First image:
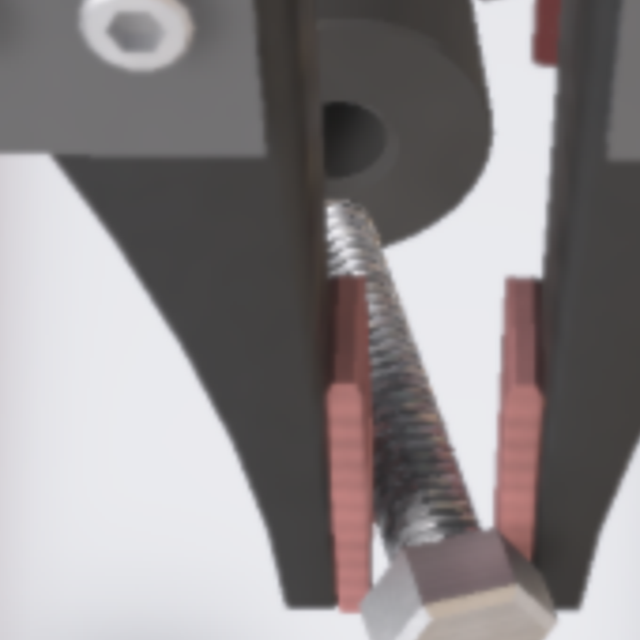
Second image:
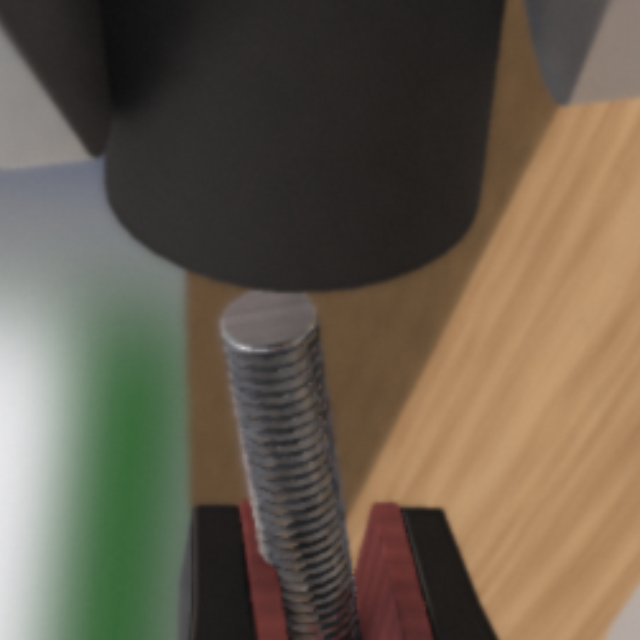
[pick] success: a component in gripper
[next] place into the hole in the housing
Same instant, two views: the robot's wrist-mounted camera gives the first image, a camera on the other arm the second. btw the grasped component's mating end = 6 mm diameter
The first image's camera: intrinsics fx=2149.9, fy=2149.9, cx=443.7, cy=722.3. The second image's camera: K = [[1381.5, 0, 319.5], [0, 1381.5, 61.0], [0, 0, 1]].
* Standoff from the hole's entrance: 8 mm
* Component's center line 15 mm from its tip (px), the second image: (297, 499)
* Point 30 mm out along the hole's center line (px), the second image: (273, 555)
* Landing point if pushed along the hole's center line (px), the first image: (316, 136)
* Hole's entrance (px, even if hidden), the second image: (293, 182)
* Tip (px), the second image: (268, 315)
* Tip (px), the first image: (327, 231)
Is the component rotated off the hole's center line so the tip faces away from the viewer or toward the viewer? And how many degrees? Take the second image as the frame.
0°
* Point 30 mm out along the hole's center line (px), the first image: (380, 507)
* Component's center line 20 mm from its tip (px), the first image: (407, 465)
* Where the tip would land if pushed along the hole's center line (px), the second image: (273, 195)
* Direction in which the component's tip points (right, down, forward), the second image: [-0.11, -0.88, -0.47]
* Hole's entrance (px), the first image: (336, 149)
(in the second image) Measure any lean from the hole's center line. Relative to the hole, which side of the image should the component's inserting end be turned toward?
Right
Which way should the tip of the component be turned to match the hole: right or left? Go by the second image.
Right
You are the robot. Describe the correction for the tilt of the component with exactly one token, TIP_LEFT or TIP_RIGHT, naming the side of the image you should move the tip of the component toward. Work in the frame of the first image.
TIP_RIGHT
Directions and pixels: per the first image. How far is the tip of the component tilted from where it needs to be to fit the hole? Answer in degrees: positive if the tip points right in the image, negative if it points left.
-9°
